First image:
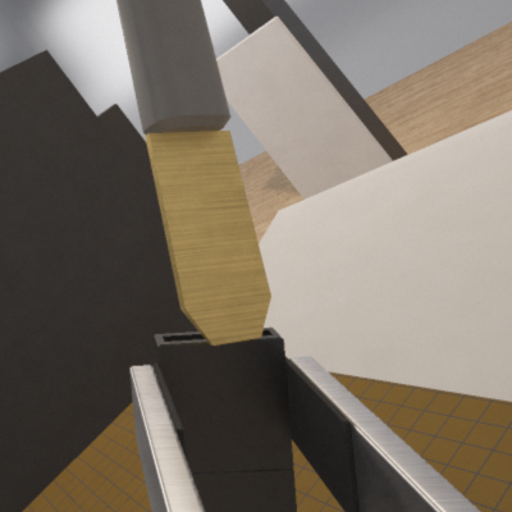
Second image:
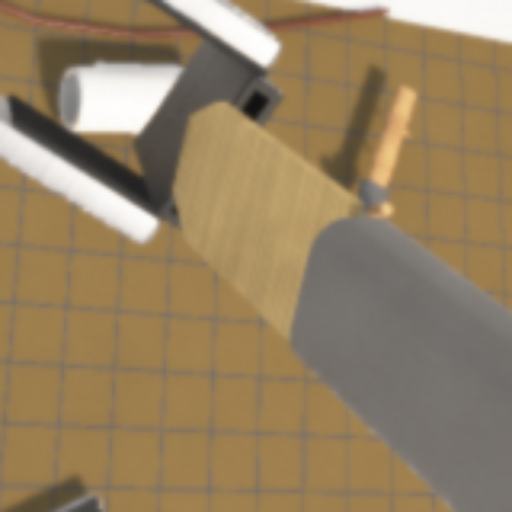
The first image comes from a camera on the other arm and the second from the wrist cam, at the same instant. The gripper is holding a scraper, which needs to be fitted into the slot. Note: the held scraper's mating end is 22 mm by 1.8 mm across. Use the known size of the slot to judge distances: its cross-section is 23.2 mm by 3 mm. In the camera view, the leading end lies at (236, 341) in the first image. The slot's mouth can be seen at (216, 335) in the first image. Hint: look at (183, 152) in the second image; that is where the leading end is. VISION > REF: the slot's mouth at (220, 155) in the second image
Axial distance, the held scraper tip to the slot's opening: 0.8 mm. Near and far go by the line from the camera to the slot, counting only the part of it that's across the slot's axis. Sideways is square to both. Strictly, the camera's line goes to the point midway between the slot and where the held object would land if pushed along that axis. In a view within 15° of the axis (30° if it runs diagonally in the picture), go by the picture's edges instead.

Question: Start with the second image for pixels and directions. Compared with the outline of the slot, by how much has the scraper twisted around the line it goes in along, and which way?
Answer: Anticlockwise, 24°.
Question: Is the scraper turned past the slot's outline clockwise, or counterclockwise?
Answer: counterclockwise
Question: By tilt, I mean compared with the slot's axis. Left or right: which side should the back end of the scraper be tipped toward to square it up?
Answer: Left
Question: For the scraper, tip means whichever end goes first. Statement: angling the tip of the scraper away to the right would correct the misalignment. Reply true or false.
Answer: true
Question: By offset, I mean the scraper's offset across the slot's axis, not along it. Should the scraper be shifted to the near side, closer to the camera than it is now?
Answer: No
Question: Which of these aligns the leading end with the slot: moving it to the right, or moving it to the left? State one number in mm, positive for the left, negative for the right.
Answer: -5
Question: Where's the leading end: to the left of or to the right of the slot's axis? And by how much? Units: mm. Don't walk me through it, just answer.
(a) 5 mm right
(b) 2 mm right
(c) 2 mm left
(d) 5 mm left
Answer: d
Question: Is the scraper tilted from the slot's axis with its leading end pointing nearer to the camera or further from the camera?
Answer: Nearer
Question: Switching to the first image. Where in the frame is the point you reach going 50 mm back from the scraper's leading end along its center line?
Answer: (185, 119)
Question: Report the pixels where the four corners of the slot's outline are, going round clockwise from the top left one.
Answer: (162, 336), (268, 329), (273, 335), (164, 341)
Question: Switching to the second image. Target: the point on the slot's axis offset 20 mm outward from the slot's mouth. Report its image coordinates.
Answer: (239, 190)
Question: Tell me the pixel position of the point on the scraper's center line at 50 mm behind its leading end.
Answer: (351, 295)
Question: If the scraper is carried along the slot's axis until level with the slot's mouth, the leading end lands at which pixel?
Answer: (183, 151)
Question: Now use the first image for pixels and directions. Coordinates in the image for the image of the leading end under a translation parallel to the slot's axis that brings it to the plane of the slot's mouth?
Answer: (236, 345)
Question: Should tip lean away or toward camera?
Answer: away
